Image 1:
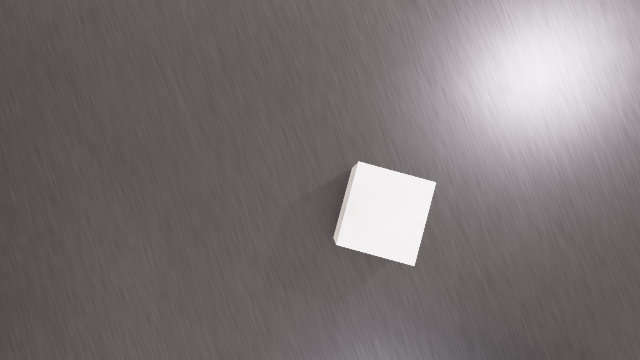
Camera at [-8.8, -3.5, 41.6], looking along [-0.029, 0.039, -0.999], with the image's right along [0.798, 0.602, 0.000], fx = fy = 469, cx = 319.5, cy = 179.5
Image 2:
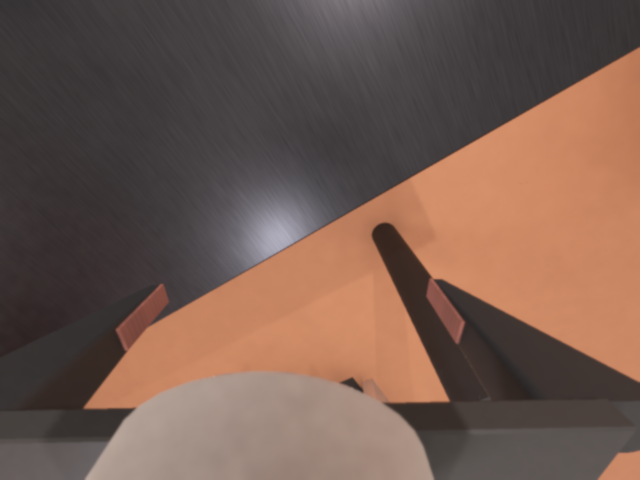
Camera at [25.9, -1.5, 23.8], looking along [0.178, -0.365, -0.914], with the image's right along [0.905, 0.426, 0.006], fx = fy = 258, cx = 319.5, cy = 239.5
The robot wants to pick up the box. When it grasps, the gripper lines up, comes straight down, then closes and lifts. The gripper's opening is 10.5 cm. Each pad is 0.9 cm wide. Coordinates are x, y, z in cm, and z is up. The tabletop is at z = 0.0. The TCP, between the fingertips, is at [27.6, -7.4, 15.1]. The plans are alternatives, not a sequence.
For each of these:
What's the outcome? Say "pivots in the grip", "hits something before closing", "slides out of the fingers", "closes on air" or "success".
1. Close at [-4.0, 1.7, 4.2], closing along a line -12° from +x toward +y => slides out of the fingers
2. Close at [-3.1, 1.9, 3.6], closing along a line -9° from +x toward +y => slides out of the fingers
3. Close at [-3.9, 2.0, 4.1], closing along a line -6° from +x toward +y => slides out of the fingers
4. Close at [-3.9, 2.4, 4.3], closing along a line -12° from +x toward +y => slides out of the fingers
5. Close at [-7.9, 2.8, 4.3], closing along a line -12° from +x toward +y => hits something before closing
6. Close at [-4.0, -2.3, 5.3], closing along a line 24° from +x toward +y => success
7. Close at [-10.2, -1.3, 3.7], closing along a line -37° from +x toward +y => hits something before closing
